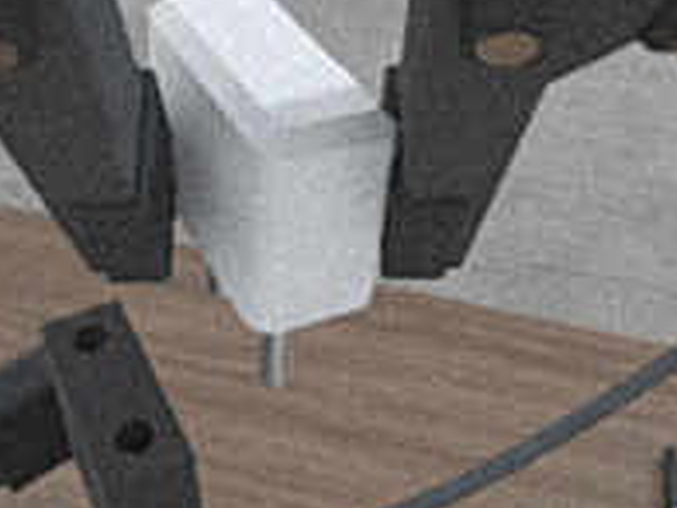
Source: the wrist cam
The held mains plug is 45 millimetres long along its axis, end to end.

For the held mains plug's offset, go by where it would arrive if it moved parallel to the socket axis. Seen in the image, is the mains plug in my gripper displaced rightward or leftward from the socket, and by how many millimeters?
Rightward, 19 mm

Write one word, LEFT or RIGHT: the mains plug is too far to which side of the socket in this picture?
RIGHT

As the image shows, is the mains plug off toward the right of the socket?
Yes

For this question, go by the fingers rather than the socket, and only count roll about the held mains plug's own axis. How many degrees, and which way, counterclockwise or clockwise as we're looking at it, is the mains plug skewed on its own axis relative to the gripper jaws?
27 degrees counterclockwise

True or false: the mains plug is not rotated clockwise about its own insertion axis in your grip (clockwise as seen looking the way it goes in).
True

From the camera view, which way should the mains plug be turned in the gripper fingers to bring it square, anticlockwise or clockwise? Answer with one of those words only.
clockwise

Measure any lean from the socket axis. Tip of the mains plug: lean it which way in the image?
Right

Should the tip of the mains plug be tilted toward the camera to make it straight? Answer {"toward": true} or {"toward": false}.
{"toward": false}

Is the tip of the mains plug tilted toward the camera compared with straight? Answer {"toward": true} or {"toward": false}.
{"toward": true}

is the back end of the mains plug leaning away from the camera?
yes

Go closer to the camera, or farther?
Closer.
